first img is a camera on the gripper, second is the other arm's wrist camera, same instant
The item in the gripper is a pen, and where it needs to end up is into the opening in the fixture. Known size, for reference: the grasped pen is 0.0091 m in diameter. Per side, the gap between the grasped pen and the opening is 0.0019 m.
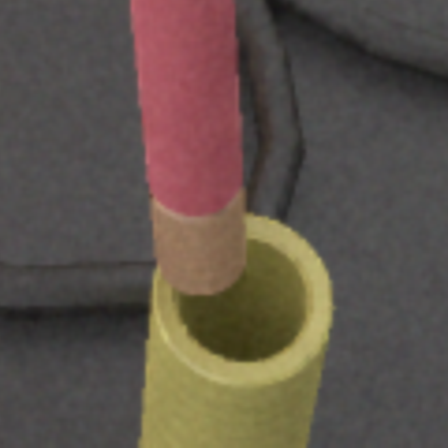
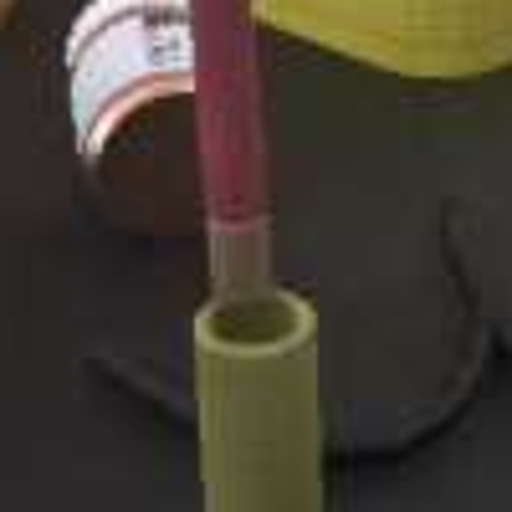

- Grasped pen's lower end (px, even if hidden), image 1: (201, 260)
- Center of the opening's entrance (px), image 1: (242, 295)
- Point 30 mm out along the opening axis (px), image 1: (266, 126)
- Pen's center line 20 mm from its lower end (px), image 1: (192, 134)
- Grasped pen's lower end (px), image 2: (243, 298)
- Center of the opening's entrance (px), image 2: (254, 319)
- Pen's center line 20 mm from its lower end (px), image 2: (233, 173)
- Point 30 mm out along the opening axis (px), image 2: (245, 138)
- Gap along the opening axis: 0.6 mm
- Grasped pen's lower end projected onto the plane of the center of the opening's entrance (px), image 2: (244, 302)
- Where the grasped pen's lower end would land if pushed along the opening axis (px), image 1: (201, 263)
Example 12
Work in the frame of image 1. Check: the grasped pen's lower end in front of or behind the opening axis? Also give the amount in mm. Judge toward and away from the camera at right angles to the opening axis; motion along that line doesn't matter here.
Behind, 2.7 mm
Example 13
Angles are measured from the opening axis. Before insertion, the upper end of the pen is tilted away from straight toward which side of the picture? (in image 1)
Left
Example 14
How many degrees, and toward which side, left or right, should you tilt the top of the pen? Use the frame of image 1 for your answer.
6 degrees, right
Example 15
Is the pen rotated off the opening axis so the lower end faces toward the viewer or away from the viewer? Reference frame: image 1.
Toward
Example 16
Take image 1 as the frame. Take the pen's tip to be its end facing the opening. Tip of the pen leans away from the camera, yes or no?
No
